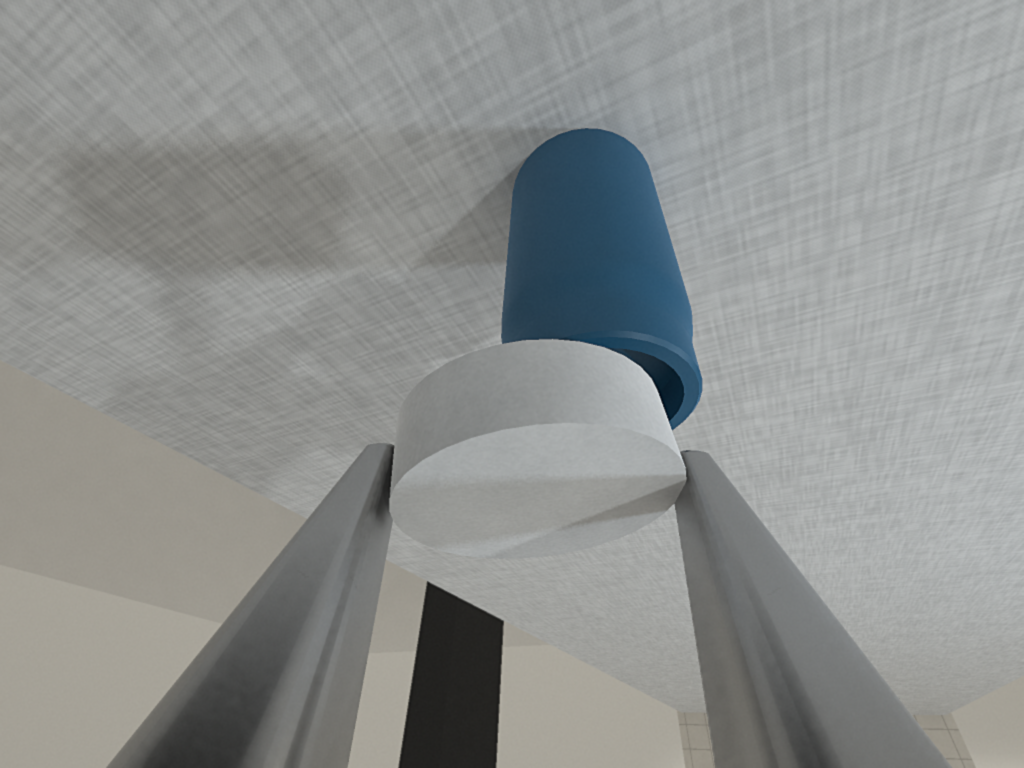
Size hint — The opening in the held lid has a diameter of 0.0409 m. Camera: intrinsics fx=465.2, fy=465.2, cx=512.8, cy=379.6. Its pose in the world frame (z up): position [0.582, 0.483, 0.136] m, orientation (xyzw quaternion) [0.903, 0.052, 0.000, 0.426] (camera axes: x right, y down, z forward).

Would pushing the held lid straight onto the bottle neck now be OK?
Not yet. Tilt the held lid's tail end 7° left, pivoting on its leading end. Move the held lid 14 mm right and 8 mm farther from the camera. Then push it straight on.

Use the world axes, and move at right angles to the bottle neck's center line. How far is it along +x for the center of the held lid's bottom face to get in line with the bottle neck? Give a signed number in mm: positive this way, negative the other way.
15

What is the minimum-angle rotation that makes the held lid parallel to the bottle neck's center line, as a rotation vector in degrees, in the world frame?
[1, -7, 0]

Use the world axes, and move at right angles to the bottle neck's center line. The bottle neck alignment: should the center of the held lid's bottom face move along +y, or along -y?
-y

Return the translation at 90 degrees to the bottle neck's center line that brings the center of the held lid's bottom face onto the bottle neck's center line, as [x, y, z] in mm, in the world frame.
[15.0, -5.1, 0.0]
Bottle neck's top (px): [600, 403]
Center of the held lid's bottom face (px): [528, 429]
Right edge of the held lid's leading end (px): [657, 412]
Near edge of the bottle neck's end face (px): [604, 337]
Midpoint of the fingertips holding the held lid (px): [534, 458]
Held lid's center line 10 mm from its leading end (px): [535, 480]
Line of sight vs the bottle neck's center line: 53°
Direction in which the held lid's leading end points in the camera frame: [-0.09, -0.76, 0.64]
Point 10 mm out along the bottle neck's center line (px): [604, 445]
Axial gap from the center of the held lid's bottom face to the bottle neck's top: 11 mm
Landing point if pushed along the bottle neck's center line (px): [530, 380]
